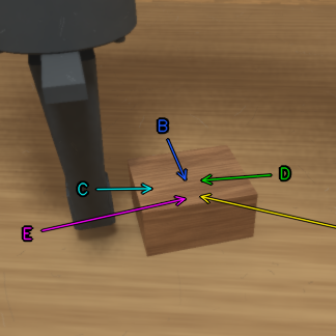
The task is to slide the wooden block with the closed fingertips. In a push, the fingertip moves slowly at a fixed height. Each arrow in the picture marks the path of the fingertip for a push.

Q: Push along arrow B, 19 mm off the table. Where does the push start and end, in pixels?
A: From (167, 139) to (185, 179)

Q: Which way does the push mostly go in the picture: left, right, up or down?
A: down

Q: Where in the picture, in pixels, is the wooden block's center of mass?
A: (189, 197)

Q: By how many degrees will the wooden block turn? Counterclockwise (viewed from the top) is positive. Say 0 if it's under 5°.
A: 0
